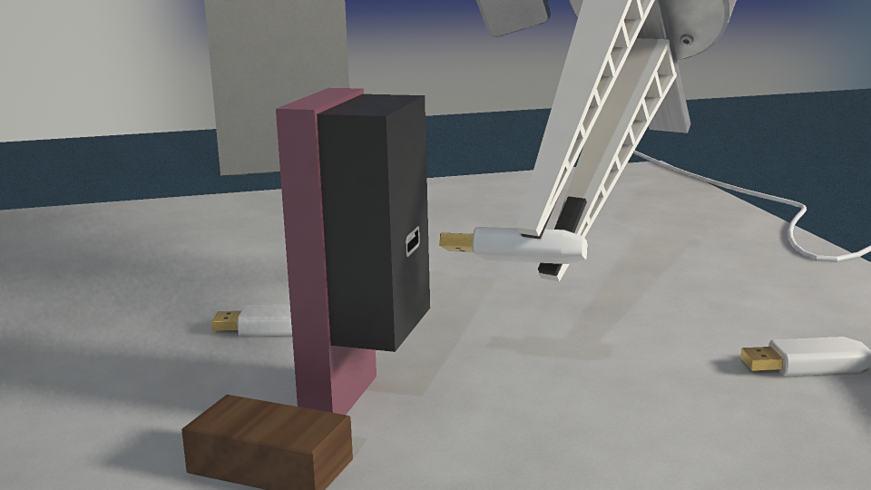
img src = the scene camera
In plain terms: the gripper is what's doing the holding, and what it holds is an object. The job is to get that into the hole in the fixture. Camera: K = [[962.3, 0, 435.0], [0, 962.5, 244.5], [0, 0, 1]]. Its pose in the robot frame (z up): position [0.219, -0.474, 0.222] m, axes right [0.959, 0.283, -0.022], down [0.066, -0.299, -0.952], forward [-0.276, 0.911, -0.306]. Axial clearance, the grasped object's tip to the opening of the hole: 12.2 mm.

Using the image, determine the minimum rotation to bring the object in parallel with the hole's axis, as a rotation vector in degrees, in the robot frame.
[0, 1, 0]

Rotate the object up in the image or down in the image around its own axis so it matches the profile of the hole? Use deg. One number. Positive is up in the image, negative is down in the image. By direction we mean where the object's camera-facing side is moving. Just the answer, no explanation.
-27

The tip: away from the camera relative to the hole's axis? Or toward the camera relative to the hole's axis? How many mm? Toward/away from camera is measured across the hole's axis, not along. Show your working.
Tip at (444, 242), hole at (412, 241)
Gap along the axis ≈ 12.2 mm
Pushed straight in, it lands at (409, 239)
Its miss has a component of 3.1 px toward the camera
Scale that way ≈ 0.88 px/mm
Offset = 3.1 / 0.88 = 3.5 mm
Answer: Toward, 3.5 mm

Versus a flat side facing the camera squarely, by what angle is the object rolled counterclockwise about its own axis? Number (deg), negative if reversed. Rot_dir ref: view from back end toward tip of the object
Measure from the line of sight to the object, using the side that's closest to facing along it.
-9

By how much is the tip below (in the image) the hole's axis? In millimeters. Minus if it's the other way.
-0.4

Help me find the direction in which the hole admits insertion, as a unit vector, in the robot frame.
[-1.00, 0.00, 0.00]

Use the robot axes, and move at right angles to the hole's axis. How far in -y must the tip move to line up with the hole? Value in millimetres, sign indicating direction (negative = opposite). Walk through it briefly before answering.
Move down in the image ≈ 0.4 mm, along [0.00, -0.31, -0.95]
Move away from the camera ≈ 3.5 mm, along [0.00, 0.95, -0.31]
y: 0.4 × -0.31 + 3.5 × 0.95 = 3.2 mm
Answer: -3.2

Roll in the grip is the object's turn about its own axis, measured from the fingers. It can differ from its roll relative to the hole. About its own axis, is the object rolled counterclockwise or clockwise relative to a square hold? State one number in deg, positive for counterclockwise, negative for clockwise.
+25

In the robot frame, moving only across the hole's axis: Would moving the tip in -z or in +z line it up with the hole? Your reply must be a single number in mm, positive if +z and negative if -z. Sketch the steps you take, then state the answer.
Move down in the image ≈ 0.4 mm, along [0.00, -0.31, -0.95]
Move away from the camera ≈ 3.5 mm, along [0.00, 0.95, -0.31]
z: 0.4 × -0.95 + 3.5 × -0.31 = -1.5 mm
Answer: -1.5
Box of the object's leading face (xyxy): [439, 232, 449, 251]
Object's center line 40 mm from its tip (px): (562, 247)
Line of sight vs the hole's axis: 73°
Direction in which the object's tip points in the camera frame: [-0.96, -0.04, 0.28]
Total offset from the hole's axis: 3.6 mm
